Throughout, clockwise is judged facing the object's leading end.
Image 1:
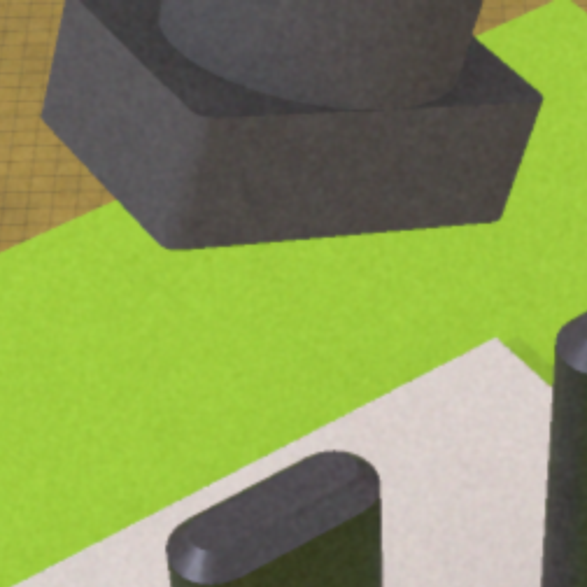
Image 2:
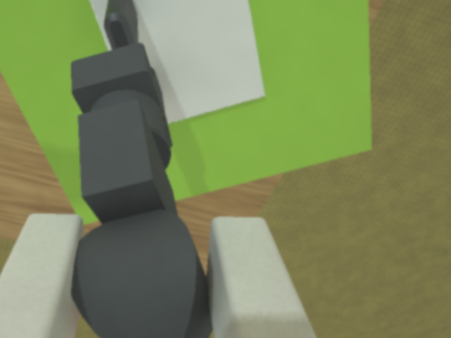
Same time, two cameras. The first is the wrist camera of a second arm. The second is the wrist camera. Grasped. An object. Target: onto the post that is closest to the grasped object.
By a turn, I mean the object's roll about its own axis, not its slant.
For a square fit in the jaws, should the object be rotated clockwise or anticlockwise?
Anticlockwise
